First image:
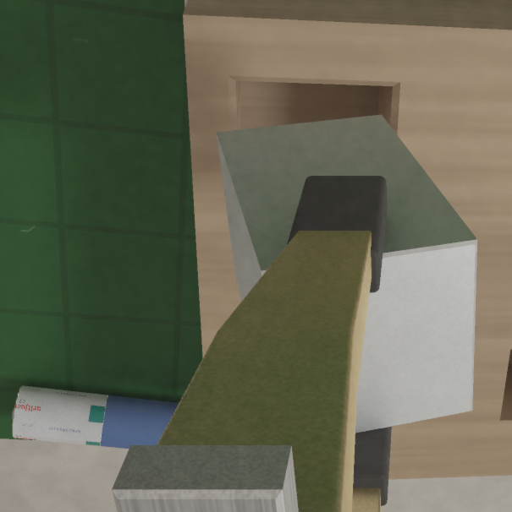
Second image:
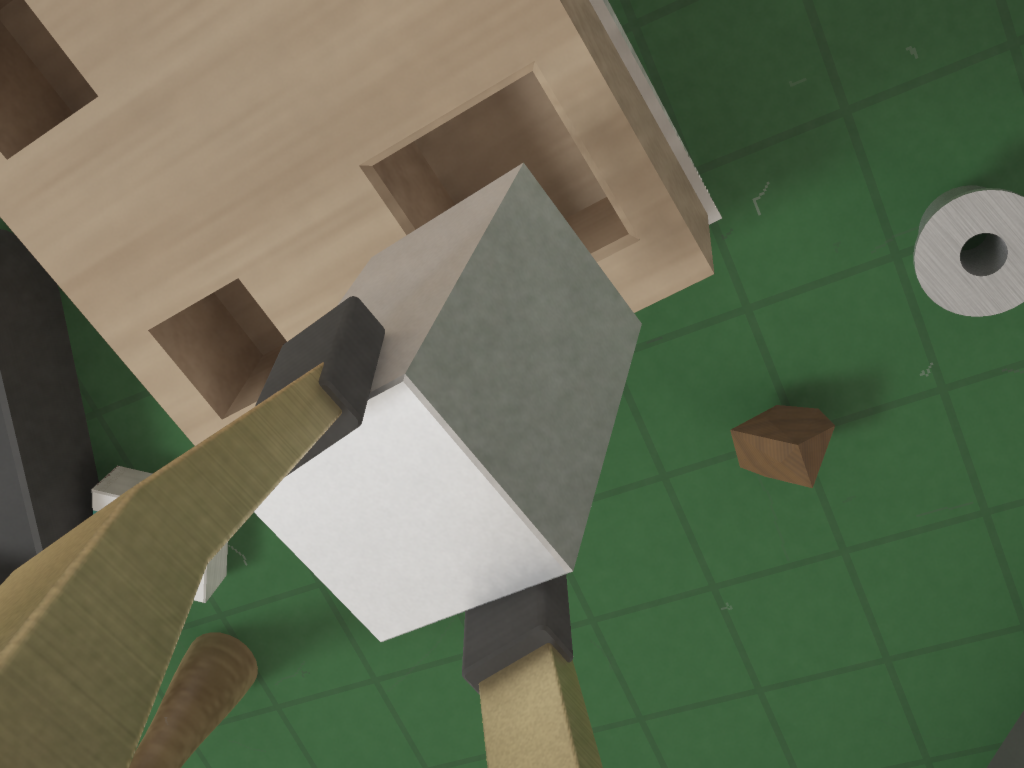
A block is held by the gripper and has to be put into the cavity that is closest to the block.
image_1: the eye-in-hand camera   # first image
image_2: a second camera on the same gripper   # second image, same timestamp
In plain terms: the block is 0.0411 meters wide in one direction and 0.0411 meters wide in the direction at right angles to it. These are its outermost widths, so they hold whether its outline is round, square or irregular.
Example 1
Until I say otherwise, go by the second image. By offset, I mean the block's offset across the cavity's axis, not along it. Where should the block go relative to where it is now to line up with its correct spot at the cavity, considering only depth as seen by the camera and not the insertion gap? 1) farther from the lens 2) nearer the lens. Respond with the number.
2
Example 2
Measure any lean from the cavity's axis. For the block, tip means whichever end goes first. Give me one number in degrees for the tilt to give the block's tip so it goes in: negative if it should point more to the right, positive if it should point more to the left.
+5.7°
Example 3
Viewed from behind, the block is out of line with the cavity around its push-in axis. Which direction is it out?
Counterclockwise
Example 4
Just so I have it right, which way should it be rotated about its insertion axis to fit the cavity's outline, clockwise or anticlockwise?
Clockwise
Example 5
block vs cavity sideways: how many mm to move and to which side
6.6 mm, left
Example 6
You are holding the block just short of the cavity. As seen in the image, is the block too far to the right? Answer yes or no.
Yes
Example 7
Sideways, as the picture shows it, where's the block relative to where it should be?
Too far right
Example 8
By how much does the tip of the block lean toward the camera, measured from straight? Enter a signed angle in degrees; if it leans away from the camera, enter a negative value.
7.2°
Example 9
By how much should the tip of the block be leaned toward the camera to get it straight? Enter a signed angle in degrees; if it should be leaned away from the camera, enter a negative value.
-7.2°
